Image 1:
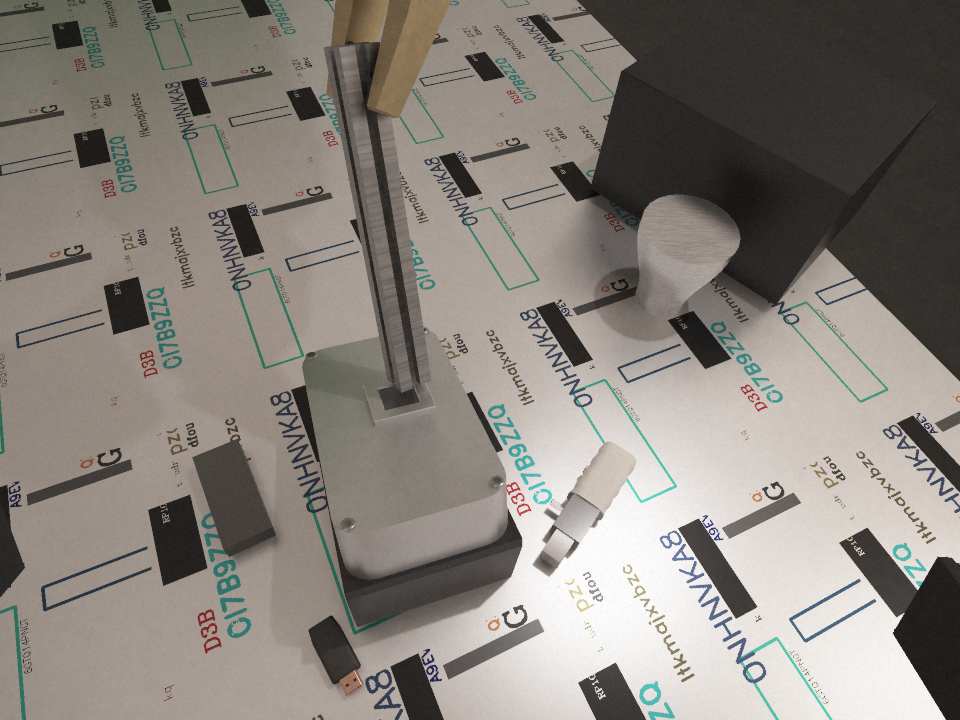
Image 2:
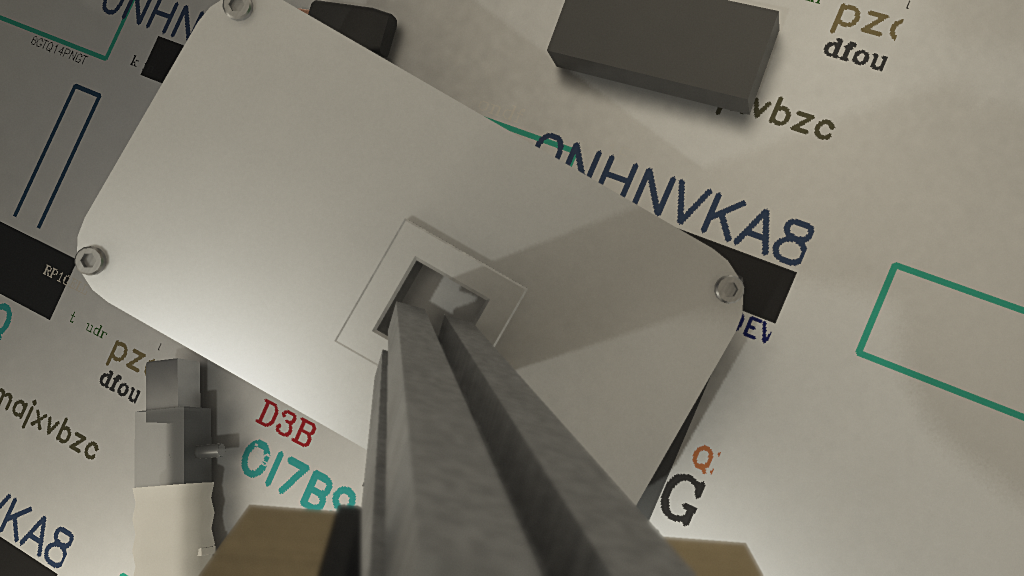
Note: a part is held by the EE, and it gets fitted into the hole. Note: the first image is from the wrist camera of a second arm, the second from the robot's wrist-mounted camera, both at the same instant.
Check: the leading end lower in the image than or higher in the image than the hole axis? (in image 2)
Lower

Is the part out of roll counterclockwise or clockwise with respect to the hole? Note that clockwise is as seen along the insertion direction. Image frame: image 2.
Counterclockwise

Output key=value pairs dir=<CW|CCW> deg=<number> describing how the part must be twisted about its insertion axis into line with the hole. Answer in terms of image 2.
dir=CW deg=14

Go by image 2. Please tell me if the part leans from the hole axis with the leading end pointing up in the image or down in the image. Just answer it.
Up

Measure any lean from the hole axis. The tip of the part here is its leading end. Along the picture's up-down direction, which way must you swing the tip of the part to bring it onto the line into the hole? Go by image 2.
Downward
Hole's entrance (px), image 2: (431, 315)
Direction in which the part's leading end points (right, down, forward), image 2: [-0.13, -0.06, 0.99]
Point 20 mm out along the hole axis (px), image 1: (392, 359)
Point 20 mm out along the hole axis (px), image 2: (422, 318)
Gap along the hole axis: 5 mm
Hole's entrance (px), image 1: (398, 394)
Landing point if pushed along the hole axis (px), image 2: (425, 348)
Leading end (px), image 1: (409, 379)
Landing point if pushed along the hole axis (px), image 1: (410, 388)
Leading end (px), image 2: (423, 349)

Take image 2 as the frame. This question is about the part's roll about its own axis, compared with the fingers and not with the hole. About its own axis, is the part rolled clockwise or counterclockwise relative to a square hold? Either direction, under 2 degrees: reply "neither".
Clockwise
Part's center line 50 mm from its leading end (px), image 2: (437, 397)

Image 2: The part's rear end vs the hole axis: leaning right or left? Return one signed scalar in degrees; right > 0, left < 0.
7

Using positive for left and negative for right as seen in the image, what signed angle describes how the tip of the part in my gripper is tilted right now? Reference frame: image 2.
7°
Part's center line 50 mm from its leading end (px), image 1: (391, 277)

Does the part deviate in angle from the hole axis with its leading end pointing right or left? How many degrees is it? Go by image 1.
Right, 1 degree
